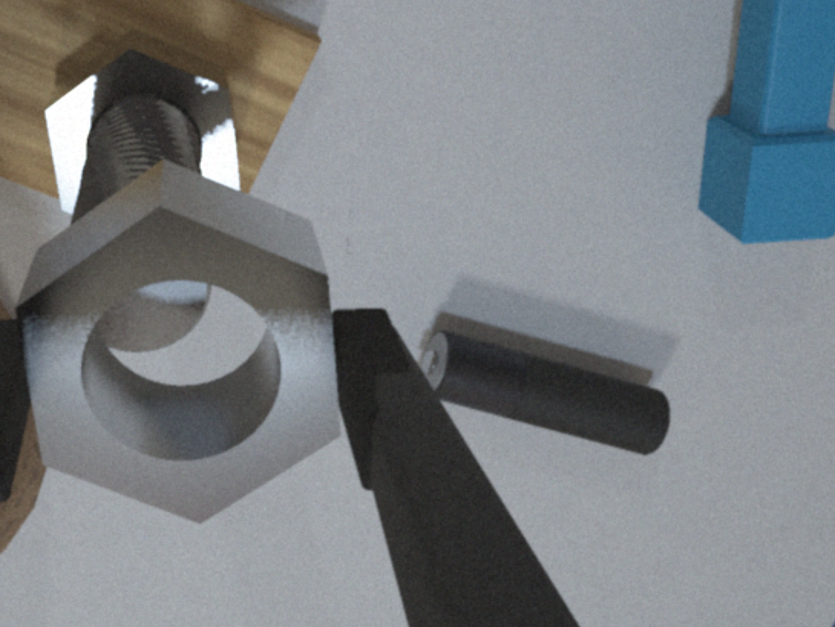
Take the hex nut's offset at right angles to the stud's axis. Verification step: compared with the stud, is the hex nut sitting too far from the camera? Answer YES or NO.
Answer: NO
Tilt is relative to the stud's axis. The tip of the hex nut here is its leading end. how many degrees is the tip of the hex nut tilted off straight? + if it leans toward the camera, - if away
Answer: -2°
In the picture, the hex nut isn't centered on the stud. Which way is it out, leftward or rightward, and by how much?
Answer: Rightward, 5.7 mm
